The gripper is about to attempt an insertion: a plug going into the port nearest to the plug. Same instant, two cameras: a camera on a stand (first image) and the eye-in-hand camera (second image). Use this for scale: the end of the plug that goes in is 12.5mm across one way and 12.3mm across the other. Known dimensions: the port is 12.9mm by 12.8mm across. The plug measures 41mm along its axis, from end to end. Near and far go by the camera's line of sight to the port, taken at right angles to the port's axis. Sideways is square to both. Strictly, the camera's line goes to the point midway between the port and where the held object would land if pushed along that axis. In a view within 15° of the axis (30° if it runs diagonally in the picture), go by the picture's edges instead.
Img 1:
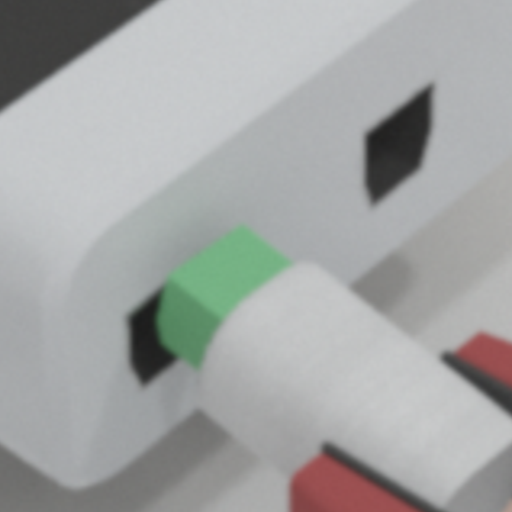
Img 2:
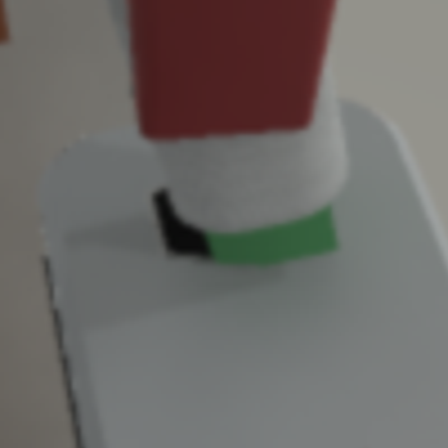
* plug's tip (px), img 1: x=195, y=286
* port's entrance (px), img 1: x=168, y=326
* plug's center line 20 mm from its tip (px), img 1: x=328, y=392
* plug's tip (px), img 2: x=269, y=221
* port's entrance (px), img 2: x=219, y=213
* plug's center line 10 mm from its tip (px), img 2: x=253, y=155
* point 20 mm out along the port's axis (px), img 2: x=214, y=70
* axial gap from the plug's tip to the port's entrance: 1.1 mm
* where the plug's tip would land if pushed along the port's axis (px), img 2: x=269, y=228
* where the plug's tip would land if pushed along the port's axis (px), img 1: x=188, y=281

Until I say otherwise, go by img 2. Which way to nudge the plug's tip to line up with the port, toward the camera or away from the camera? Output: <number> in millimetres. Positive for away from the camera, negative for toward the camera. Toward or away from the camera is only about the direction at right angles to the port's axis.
2.3

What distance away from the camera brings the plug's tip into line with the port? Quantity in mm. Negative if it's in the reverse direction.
2.3

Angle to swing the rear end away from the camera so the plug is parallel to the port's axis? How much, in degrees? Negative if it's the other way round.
1

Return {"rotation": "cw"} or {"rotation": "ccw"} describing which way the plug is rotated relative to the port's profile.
{"rotation": "cw"}

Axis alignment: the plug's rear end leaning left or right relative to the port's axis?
left

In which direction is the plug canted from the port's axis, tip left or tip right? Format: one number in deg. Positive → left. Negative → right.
-9
